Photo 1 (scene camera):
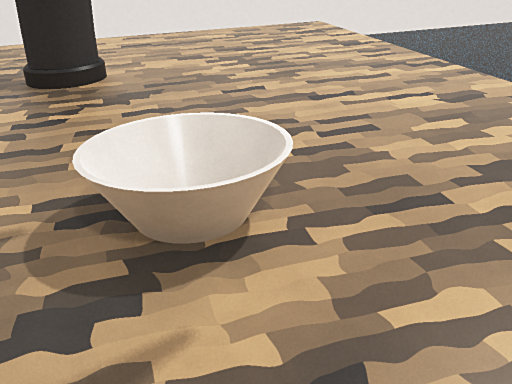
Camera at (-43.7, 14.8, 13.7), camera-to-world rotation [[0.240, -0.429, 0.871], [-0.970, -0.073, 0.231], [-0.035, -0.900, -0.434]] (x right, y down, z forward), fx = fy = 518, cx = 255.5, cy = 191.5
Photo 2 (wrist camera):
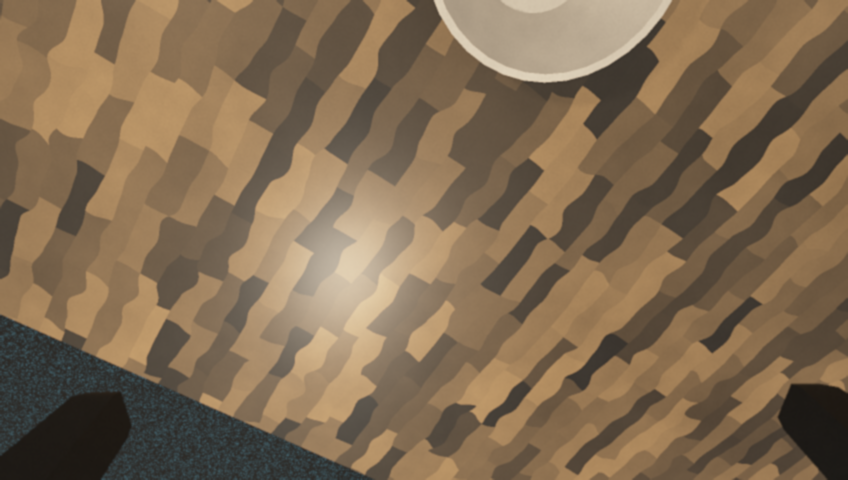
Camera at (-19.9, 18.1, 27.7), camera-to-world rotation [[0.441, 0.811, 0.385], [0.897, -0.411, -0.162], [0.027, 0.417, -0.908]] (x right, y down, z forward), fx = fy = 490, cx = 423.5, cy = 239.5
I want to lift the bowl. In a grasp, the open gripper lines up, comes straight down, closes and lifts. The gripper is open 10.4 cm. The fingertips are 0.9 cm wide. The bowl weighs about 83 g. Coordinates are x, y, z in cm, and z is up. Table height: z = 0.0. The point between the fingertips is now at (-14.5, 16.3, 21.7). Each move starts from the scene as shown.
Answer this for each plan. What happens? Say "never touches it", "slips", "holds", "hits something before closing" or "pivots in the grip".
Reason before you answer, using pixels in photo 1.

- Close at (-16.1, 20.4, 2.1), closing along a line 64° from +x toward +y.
Open fingertips: (218, 142) and (362, 182)
Their height above the table: 2.1 cm
Way in: a finger hits the bowl at (212, 114).
Answer: hits something before closing

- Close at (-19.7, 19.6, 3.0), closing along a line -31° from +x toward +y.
Open fingertips: (207, 205) and (345, 143)
Their height above the table: 3.0 cm
Way in: a finger hits the bowl at (196, 186).
Answer: hits something before closing
